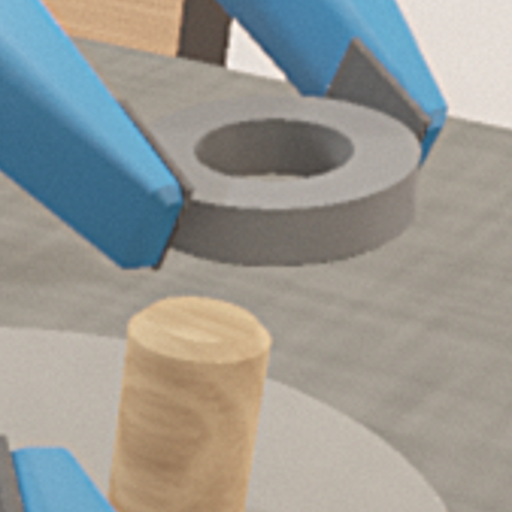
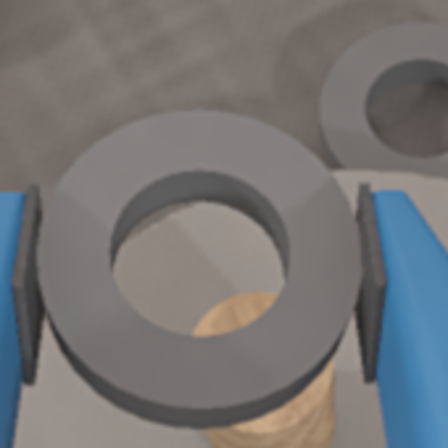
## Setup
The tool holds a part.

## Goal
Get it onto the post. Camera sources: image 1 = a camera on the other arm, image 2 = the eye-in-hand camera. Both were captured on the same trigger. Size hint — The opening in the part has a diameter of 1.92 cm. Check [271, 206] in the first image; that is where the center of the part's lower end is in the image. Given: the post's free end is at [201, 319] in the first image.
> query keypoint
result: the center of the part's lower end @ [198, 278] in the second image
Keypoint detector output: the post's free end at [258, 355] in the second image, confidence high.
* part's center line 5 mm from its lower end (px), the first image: [272, 169]
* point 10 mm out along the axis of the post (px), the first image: [211, 247]
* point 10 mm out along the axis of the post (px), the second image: [252, 326]
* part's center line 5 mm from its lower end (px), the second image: [199, 261]
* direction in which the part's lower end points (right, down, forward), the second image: [-0.03, 0.45, 0.89]
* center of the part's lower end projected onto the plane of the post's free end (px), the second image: [212, 328]
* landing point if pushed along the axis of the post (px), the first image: [253, 322]
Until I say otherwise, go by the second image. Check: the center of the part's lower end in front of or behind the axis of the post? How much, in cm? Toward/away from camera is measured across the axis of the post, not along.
behind, 0.47 cm
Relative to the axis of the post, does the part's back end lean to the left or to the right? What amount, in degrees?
right, 7 degrees
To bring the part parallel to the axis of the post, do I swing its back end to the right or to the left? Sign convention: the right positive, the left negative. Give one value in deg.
-7
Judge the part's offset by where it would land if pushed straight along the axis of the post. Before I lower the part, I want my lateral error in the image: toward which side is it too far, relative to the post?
The left.
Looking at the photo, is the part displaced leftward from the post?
Yes
